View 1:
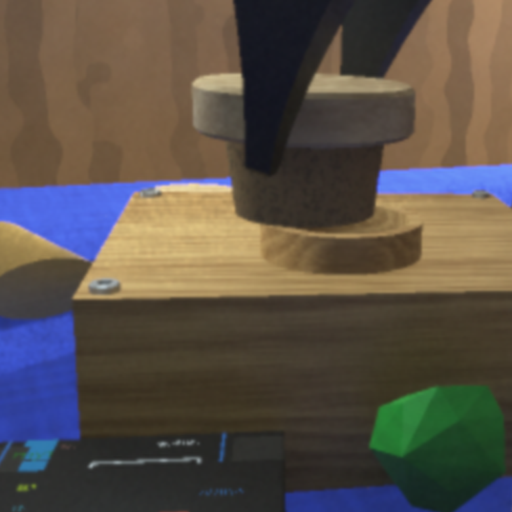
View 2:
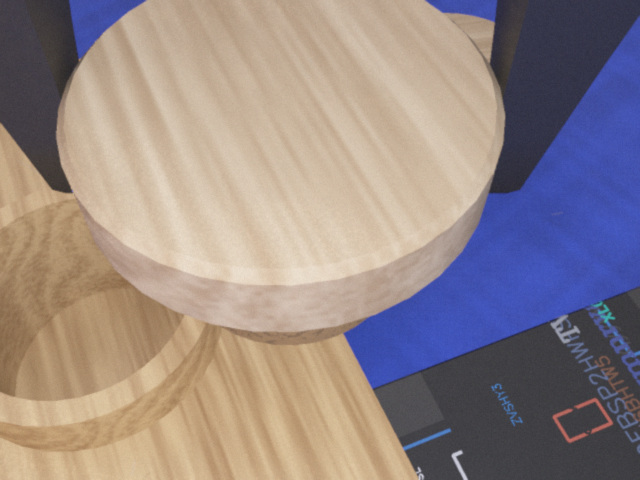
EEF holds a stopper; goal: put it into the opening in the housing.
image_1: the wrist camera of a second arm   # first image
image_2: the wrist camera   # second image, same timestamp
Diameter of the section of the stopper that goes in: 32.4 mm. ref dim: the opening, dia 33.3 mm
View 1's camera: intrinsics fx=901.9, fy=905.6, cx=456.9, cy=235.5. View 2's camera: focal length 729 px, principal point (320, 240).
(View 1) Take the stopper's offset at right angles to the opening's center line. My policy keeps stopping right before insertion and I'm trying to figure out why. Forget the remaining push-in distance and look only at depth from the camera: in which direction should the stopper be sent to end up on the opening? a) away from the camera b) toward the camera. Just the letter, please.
a
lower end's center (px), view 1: (305, 211)
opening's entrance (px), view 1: (342, 217)
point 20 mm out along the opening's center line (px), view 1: (344, 137)
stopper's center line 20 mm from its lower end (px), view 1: (306, 117)
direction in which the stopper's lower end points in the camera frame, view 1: [-0.05, 0.97, 0.25]
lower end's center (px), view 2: (290, 246)
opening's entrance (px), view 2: (72, 289)
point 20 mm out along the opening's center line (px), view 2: (25, 199)
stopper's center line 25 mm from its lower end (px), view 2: (282, 107)
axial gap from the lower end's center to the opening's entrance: 8.1 mm
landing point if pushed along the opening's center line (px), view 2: (292, 279)
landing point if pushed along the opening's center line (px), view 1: (305, 248)
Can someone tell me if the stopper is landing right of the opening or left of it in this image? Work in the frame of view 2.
It's landing right of it.
